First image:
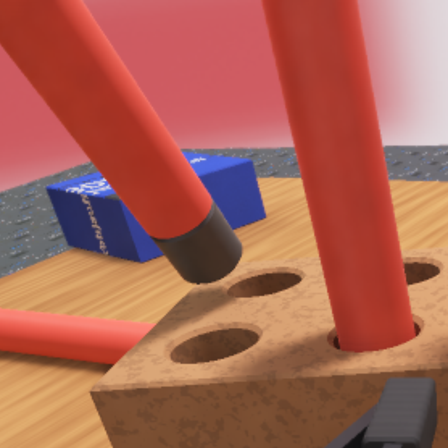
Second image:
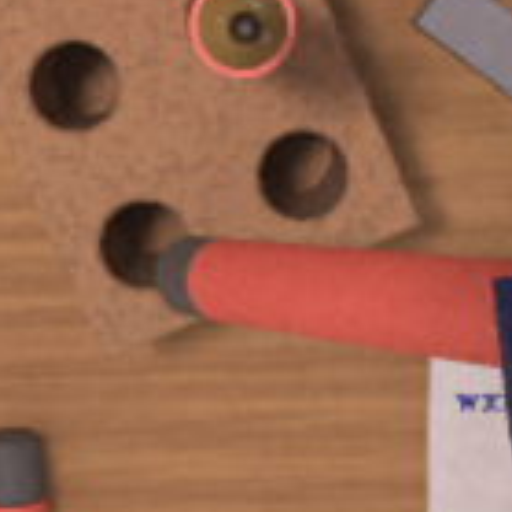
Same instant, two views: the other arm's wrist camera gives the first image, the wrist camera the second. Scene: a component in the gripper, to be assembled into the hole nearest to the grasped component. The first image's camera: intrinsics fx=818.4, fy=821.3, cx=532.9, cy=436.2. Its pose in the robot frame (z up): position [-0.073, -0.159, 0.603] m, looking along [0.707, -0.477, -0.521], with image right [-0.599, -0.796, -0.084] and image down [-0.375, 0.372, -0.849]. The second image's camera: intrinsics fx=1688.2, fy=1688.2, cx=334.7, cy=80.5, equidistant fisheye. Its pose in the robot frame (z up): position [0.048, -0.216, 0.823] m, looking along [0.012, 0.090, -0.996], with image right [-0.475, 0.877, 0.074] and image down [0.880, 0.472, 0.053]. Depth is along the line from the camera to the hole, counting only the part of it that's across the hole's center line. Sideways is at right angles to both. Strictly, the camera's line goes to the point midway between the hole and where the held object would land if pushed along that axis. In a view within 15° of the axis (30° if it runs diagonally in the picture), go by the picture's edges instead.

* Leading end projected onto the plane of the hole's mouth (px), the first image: [222, 293]
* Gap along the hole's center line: 7 mm
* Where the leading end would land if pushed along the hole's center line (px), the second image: [190, 269]
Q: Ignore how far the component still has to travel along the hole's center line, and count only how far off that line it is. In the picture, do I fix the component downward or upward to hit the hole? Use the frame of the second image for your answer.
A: Fix it upward in the picture.
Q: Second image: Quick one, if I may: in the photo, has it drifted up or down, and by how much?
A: Down, 4 mm
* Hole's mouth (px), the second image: [144, 245]
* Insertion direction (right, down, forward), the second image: [-0.07, -0.05, 1.00]
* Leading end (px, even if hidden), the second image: [190, 275]
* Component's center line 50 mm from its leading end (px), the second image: [349, 295]
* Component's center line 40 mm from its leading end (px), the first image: [82, 79]
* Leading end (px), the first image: [213, 262]
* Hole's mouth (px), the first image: [263, 281]
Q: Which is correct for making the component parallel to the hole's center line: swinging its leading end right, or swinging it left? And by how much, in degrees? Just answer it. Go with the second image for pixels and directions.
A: Right, 26°
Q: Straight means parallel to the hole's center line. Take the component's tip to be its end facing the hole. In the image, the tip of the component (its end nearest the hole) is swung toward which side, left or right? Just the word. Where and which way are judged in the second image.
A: left
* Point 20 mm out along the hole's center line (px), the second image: [139, 265]
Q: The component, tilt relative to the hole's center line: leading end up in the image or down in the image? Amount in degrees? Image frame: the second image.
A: Down, 5°
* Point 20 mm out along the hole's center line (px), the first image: [236, 181]
